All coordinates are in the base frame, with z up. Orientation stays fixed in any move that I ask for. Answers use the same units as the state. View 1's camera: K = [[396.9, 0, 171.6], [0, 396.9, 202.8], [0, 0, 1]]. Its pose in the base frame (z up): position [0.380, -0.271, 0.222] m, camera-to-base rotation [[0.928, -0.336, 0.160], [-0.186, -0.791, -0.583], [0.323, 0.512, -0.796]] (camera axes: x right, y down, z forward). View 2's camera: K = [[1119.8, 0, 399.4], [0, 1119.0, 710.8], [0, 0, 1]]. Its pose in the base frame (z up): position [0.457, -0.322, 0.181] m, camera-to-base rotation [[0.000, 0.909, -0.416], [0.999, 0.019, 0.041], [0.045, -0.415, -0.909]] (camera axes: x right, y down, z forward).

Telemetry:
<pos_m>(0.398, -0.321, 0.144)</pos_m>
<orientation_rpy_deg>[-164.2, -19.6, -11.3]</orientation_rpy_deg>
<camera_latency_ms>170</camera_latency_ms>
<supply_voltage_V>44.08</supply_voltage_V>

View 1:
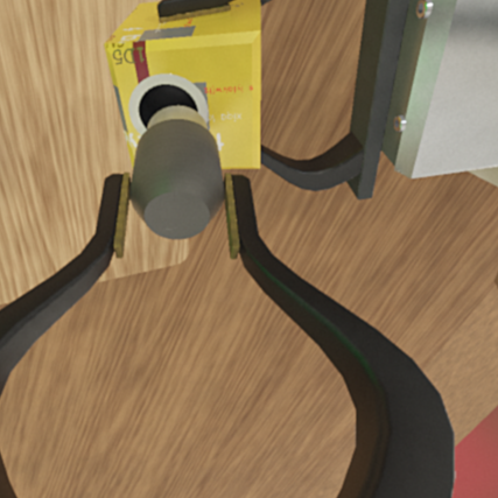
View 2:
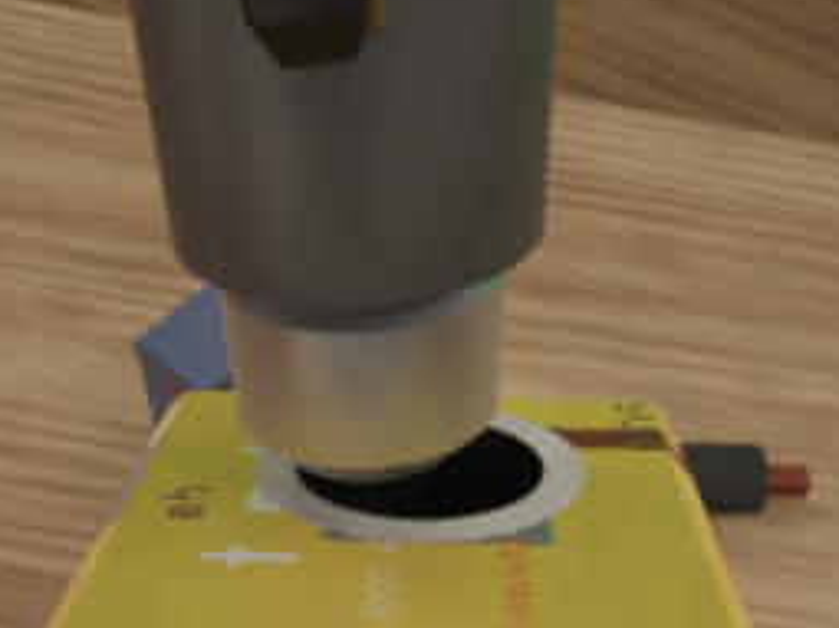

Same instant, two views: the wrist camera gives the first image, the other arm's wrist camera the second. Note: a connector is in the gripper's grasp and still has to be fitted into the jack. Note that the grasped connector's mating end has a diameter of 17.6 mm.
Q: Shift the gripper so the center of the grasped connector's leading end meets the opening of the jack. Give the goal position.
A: (0.397, -0.317, 0.140)
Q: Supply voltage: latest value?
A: 44.08 V
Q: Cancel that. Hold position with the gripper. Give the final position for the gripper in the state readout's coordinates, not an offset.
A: (0.398, -0.321, 0.144)
